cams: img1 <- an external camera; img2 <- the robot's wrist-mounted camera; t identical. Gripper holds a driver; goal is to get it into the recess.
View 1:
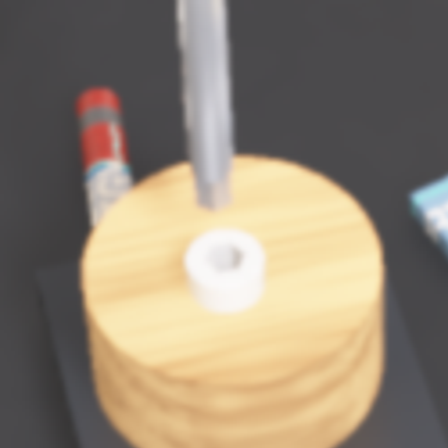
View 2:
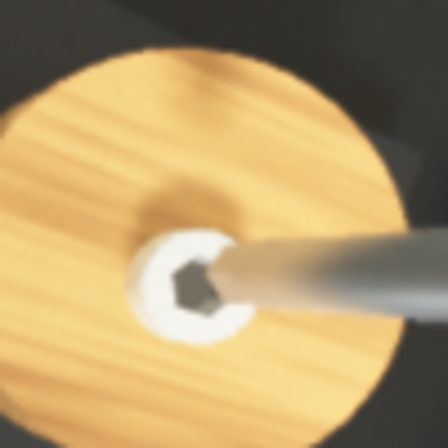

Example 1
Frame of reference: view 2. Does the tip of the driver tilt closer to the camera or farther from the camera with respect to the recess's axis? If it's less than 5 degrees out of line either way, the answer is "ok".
ok

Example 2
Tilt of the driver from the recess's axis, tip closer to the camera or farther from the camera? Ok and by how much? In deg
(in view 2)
0 degrees
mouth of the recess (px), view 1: [224, 257]
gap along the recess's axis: 18.4 mm
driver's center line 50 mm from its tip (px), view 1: [203, 35]
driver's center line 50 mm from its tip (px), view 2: [400, 274]
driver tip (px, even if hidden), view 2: [239, 273]
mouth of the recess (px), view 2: [203, 286]

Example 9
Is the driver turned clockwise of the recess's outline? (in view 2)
No.

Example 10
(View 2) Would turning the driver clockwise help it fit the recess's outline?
Yes.

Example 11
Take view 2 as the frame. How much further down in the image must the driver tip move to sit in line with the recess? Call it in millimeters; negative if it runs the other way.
+1.9
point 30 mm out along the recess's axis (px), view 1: [218, 166]
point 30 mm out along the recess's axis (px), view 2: [275, 288]
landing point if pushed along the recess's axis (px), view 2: [198, 273]
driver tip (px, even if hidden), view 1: [213, 198]
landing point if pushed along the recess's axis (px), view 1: [217, 254]
